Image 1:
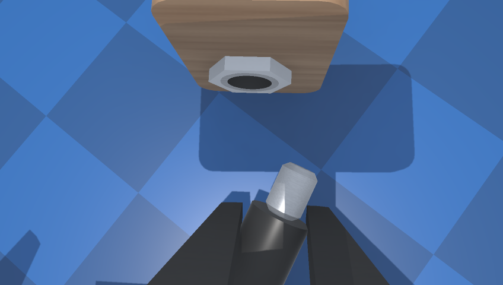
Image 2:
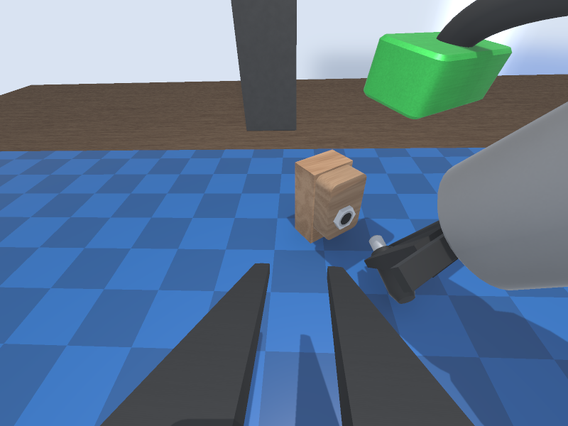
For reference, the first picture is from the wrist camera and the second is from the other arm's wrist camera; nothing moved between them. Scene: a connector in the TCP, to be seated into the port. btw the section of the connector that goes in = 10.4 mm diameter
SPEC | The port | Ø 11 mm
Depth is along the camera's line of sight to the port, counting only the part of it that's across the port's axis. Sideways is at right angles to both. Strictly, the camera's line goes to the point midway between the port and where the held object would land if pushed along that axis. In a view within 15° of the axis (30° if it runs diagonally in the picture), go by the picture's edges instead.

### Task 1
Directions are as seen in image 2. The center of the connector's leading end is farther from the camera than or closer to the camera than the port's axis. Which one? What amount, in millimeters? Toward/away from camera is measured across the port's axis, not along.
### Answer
farther, 19.6 mm

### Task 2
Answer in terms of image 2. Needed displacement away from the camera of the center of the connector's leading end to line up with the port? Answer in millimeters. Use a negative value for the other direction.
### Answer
-19.6

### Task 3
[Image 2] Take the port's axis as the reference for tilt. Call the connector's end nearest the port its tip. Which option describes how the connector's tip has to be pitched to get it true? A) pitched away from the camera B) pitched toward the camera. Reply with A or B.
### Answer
B

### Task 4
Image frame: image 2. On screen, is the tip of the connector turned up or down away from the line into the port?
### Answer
up
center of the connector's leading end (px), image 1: (302, 167)
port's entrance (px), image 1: (249, 82)
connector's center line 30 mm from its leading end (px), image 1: (256, 267)
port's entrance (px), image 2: (346, 218)
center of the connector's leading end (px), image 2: (374, 238)
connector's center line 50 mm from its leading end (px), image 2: (405, 297)
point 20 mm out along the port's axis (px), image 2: (365, 233)
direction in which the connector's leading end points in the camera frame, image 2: [-0.18, -0.74, 0.65]
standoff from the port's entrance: 19.2 mm
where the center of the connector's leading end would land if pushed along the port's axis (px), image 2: (356, 224)
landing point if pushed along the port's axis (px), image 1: (304, 98)

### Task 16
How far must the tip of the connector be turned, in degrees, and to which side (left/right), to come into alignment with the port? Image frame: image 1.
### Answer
23 degrees, left

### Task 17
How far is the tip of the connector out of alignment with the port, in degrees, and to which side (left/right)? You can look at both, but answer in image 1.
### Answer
23 degrees, right

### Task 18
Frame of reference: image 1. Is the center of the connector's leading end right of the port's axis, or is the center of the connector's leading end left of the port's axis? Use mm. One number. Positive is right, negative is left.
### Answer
14.3

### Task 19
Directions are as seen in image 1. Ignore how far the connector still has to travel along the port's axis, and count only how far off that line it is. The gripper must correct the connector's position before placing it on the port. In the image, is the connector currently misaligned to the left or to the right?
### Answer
To the right
